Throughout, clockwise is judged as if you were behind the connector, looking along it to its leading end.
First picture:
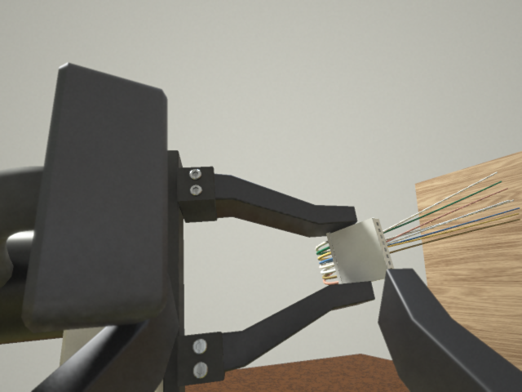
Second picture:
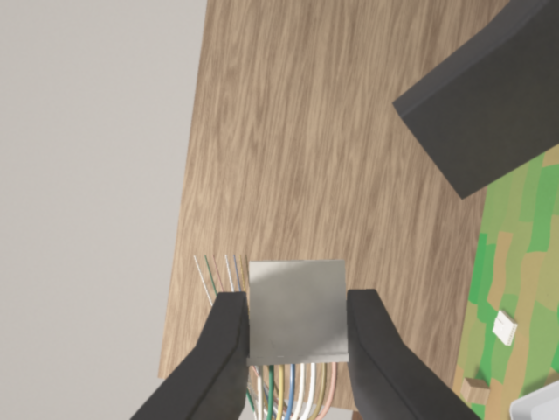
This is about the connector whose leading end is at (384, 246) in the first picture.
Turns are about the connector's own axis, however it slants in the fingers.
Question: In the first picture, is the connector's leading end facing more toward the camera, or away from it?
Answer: Toward
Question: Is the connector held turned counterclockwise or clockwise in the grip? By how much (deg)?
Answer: Clockwise, 7°
